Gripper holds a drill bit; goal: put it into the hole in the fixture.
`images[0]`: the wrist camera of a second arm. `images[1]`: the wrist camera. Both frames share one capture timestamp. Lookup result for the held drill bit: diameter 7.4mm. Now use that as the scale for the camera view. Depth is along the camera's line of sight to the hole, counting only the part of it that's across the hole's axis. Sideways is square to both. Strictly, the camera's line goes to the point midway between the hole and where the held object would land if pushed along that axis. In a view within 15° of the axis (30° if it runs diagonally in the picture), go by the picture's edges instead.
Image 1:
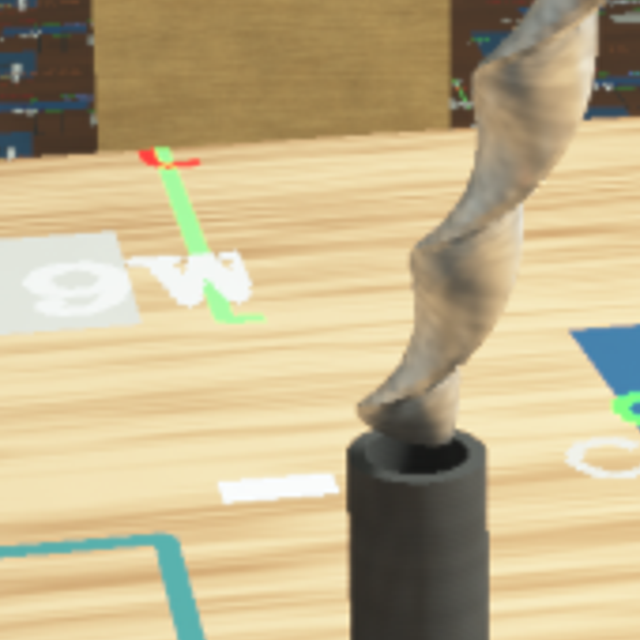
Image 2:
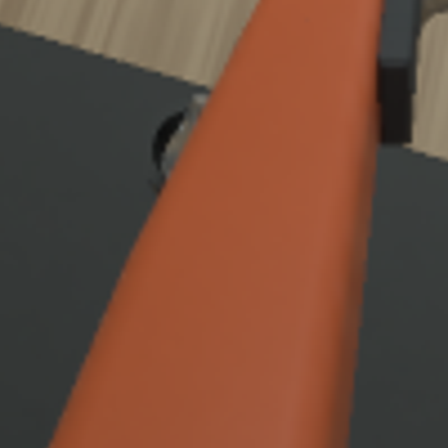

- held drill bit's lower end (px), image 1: [403, 422]
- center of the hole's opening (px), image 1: [416, 452]
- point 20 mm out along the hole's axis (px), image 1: [412, 191]
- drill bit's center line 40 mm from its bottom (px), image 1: [542, 56]
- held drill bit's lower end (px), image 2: [183, 147]
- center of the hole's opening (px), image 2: [186, 145]
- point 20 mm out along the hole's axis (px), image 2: [157, 81]
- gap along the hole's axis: 2.6 mm
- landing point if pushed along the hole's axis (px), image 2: [186, 154]
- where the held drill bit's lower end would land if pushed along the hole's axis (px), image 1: [404, 455]

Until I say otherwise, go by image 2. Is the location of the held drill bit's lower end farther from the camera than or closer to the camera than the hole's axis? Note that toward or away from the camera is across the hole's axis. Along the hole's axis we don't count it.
closer

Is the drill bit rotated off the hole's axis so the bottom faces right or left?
left

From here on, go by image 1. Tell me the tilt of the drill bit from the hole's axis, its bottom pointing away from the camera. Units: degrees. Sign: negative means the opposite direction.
31
